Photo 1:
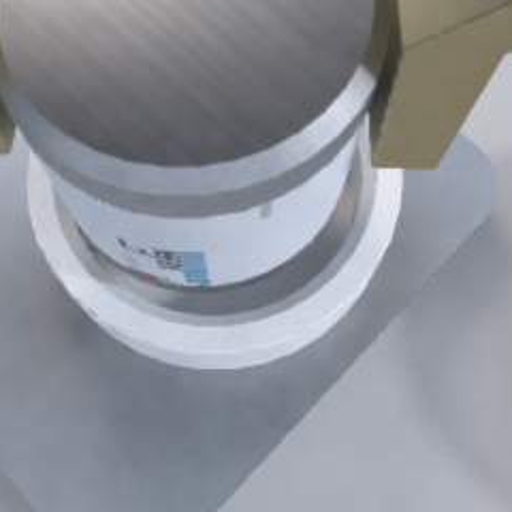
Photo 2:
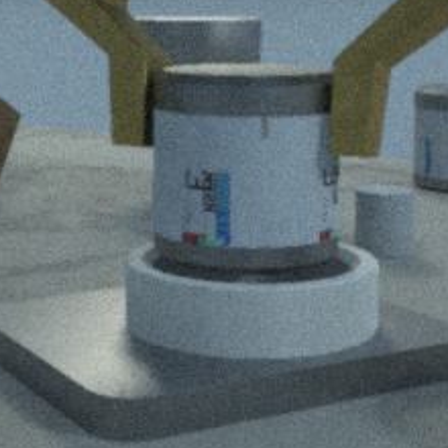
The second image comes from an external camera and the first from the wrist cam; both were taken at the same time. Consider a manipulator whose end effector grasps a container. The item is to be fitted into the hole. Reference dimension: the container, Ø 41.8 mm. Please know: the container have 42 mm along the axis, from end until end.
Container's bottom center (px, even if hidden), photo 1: [204, 161]
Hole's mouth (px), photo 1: [214, 164]
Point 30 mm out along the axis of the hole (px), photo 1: [204, 62]
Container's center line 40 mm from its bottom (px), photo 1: [187, 8]
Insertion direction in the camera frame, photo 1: [0.01, 0.37, 0.93]
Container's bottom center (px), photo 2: [245, 255]
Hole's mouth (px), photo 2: [250, 257]
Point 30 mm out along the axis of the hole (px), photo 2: [251, 125]
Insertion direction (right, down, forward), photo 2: [0.00, 0.99, 0.10]
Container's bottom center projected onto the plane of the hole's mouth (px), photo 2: [245, 256]
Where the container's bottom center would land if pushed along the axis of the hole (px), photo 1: [204, 161]

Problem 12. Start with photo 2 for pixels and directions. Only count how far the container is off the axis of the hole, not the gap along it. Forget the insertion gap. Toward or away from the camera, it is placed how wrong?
Too far away from the camera

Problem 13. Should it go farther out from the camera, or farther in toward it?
Farther in toward the camera, 0.8 mm.

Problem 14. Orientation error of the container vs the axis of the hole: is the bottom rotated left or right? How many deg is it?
Left, 0.2 degrees

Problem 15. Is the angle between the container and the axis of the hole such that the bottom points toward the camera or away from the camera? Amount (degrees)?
Away, 0.1 degrees

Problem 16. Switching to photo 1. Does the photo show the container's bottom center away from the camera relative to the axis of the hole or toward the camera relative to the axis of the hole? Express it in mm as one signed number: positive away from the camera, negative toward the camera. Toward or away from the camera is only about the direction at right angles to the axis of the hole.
+0.6

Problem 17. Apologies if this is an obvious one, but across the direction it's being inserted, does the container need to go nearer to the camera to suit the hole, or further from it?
nearer

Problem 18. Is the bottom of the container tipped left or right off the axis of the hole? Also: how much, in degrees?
Left, 0.2 degrees
